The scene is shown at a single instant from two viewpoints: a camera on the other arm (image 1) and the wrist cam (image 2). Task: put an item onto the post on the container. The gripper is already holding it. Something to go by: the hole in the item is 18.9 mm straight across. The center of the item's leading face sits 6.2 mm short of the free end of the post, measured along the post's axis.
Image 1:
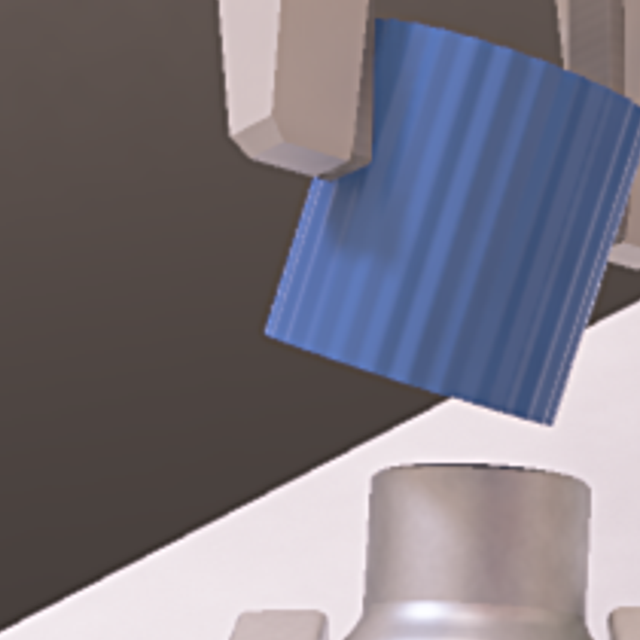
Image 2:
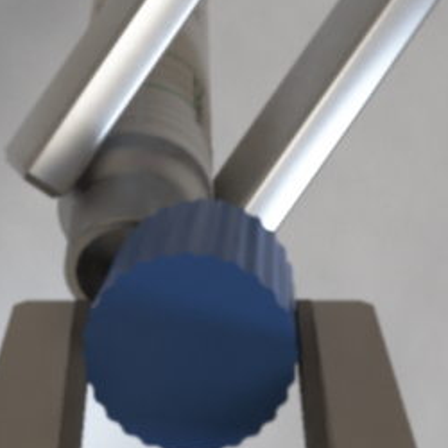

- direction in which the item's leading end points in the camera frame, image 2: [0.07, -0.29, 0.95]
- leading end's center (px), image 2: (203, 287)
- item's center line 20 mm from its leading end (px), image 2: (191, 342)
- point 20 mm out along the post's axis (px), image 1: (494, 235)
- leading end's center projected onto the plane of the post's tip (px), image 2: (202, 258)
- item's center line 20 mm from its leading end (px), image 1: (491, 125)
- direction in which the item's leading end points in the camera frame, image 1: [-0.31, 0.95, 0.06]
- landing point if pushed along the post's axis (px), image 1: (405, 460)
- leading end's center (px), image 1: (409, 380)
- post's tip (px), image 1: (481, 480)
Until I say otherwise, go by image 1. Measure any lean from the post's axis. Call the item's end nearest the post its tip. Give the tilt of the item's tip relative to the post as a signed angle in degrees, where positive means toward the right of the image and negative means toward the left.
-15°
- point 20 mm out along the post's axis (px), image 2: (122, 375)
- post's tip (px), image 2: (130, 273)
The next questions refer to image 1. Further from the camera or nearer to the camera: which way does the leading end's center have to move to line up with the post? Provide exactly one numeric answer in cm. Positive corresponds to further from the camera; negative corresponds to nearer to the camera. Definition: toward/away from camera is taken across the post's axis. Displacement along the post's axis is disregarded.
0.77
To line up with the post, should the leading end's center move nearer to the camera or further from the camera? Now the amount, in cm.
further, 0.77 cm
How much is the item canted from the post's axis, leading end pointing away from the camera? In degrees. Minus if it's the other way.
13
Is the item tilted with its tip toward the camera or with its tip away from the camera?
It's tilted 13° with its tip away from the camera.
